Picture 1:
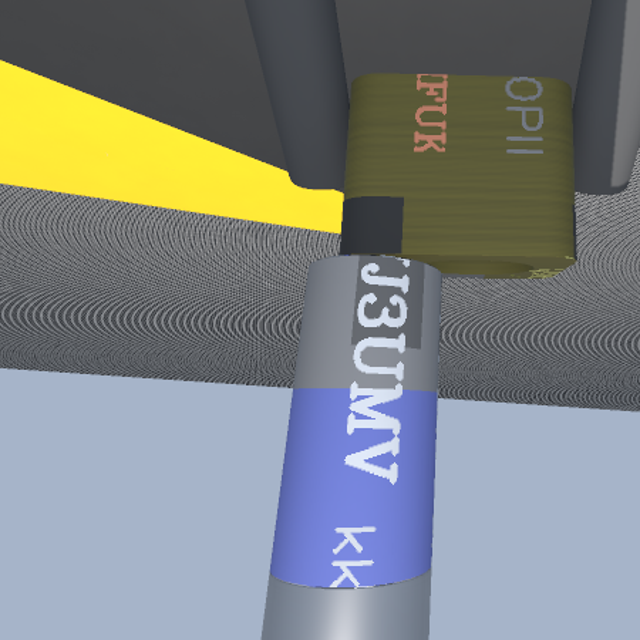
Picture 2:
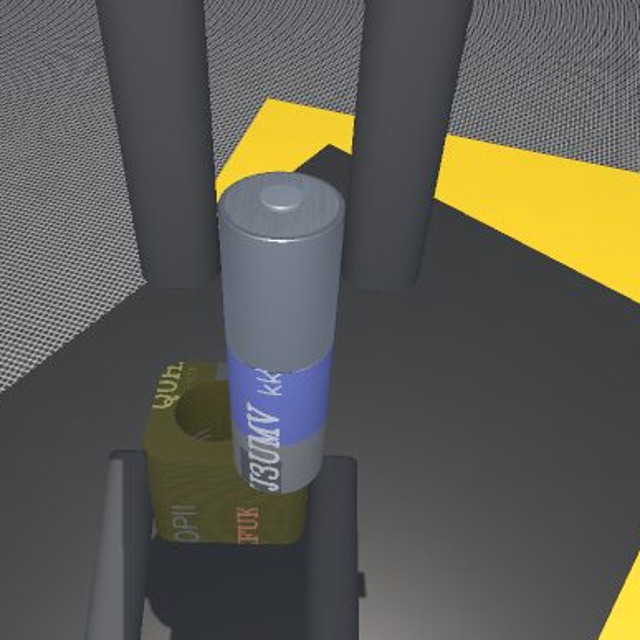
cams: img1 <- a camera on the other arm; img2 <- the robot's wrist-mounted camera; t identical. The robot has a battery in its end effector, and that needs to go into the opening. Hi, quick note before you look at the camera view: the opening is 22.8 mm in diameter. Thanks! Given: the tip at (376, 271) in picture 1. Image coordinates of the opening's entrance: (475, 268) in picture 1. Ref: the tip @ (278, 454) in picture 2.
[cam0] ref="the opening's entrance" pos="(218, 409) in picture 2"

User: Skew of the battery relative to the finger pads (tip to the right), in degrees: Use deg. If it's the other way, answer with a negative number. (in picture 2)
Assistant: 0

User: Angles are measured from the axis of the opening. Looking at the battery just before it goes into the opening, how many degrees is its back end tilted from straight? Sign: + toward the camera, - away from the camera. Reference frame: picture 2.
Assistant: +8°

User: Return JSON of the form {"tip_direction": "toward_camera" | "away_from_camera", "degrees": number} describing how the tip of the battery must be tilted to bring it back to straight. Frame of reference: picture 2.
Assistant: {"tip_direction": "toward_camera", "degrees": 8}

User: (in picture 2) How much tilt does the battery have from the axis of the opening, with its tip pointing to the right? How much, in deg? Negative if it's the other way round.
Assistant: 0

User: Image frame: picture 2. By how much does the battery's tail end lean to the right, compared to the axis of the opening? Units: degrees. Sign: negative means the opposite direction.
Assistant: 0

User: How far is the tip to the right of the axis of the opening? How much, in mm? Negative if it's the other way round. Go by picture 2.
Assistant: 14.5

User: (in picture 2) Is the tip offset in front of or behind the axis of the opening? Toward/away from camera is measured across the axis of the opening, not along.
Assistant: in front

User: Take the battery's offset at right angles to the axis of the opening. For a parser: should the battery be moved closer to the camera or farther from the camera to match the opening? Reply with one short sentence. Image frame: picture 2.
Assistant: It should be moved farther from the camera.
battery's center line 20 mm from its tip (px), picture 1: (365, 404)
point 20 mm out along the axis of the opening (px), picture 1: (474, 375)
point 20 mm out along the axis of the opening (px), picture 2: (214, 348)
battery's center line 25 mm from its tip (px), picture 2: (279, 384)
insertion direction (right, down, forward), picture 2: [-0.02, 0.84, 0.54]
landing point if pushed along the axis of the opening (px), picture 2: (278, 463)
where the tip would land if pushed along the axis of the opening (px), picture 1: (377, 253)

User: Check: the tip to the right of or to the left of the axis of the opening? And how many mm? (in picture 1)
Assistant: 17.2 mm left

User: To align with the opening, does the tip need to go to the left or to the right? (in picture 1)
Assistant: right
